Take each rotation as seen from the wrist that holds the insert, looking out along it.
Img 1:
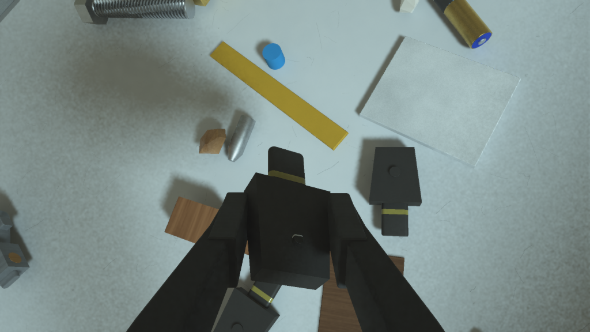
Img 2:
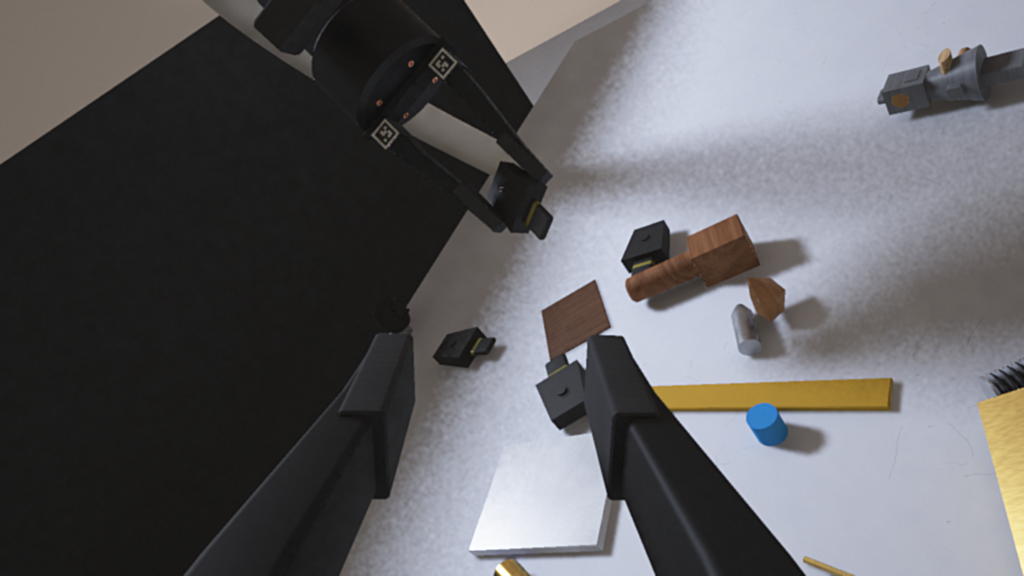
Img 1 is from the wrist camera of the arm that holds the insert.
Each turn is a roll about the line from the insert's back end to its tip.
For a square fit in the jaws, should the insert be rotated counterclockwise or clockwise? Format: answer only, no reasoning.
counterclockwise
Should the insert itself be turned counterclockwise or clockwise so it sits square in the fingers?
counterclockwise
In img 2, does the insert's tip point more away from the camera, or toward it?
toward
